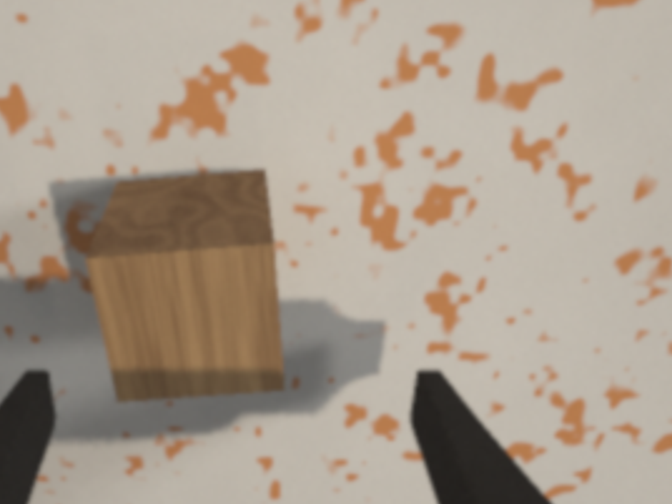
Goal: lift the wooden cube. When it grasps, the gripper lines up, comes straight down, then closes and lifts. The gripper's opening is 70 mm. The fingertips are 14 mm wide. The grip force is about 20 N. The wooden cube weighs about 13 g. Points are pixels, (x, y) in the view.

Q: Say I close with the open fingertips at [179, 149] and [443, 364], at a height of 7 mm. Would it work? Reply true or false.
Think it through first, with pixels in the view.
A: Way in: clear.
The fingers overlap it by 21 mm from their tips.
They meet a corner or a slope.
That's too steep for friction to hold.
Answer: false
